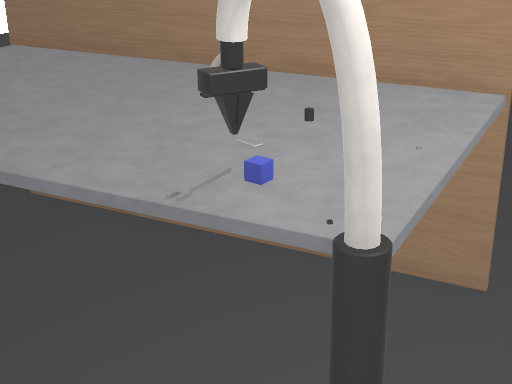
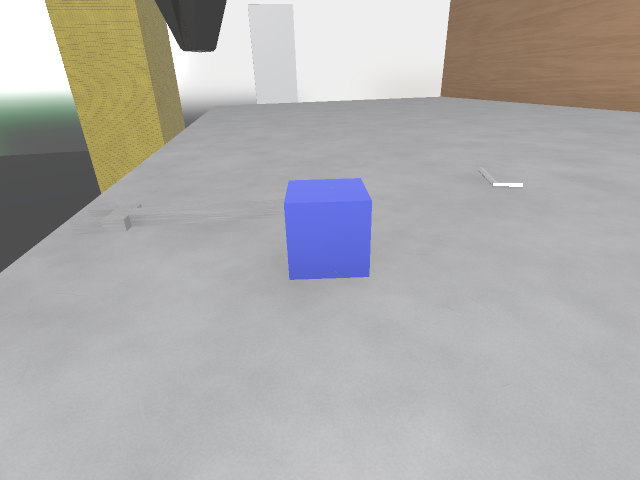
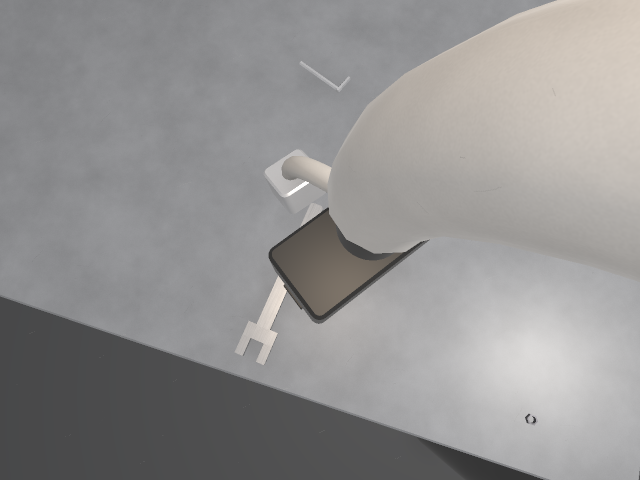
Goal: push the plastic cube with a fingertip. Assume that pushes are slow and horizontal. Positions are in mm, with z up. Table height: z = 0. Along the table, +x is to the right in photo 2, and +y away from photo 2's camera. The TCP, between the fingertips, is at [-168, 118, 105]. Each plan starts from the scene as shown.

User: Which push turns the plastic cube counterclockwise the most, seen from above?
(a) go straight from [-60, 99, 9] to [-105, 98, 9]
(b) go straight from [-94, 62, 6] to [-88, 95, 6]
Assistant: (b)

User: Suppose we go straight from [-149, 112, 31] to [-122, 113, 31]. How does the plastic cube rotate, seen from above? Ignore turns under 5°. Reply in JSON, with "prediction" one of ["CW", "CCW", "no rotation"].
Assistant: {"prediction": "CW"}

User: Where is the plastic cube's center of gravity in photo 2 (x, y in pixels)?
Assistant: [327, 226]

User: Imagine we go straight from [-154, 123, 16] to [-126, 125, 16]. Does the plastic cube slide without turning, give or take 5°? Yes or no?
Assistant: No

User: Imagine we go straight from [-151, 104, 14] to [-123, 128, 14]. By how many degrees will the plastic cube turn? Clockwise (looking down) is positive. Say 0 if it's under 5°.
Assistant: 30

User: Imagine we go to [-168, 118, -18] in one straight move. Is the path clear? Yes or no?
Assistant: No
